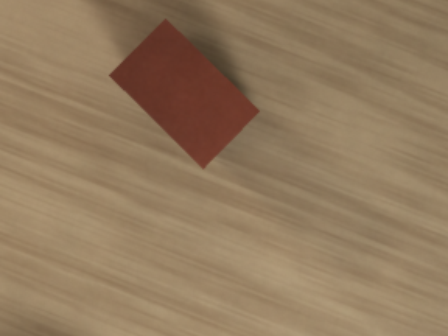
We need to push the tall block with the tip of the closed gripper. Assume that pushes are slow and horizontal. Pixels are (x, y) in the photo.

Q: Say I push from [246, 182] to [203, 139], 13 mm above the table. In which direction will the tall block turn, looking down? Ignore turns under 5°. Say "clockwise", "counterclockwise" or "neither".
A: clockwise
